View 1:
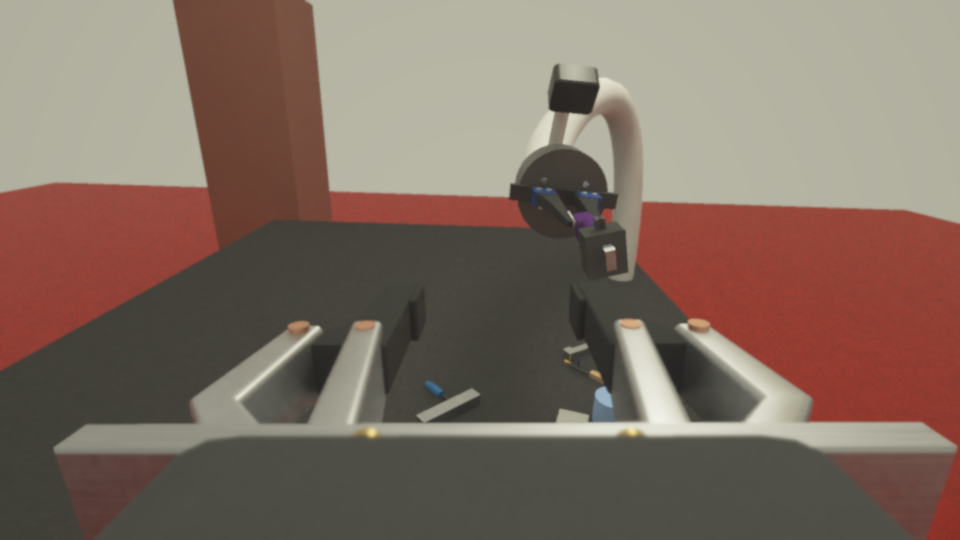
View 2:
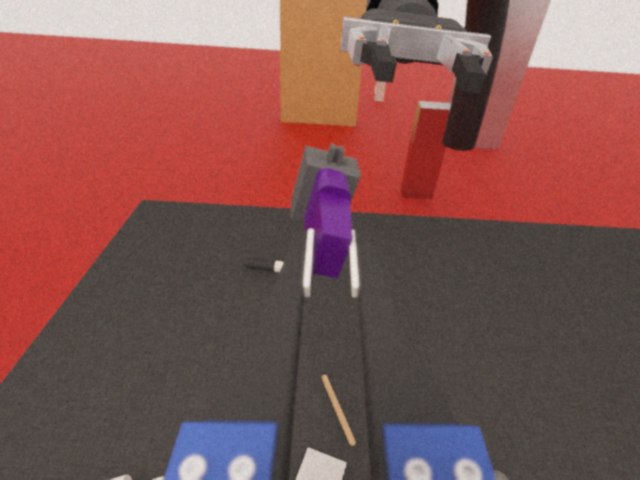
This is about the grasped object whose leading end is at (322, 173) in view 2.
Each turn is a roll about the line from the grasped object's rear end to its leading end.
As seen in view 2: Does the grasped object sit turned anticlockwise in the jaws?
No
